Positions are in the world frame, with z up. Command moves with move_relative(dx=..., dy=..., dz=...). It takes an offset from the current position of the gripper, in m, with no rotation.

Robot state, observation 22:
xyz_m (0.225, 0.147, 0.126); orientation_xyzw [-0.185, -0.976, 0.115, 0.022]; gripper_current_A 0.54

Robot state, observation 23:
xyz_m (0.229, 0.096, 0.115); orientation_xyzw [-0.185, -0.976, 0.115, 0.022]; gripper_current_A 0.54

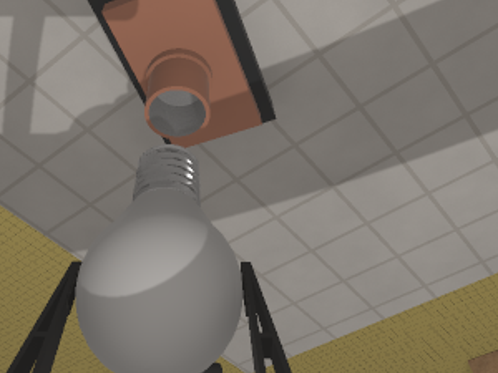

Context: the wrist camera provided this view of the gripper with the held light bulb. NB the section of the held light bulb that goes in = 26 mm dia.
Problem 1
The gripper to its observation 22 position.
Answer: move_relative(dx=-0.004, dy=0.051, dz=0.011)
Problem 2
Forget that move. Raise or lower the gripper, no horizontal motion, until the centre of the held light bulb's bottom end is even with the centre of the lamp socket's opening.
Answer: move_relative(dx=0.000, dy=0.000, dz=-0.036)
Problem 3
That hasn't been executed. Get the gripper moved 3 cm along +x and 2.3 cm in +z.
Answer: move_relative(dx=0.030, dy=0.000, dz=0.023)
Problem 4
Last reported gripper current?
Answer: 0.54 A
